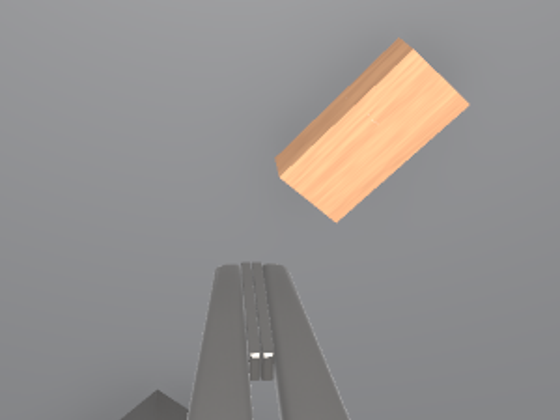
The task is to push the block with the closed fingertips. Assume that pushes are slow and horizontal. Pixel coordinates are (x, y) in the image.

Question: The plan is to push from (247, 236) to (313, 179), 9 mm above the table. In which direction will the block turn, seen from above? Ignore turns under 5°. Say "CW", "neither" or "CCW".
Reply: neither
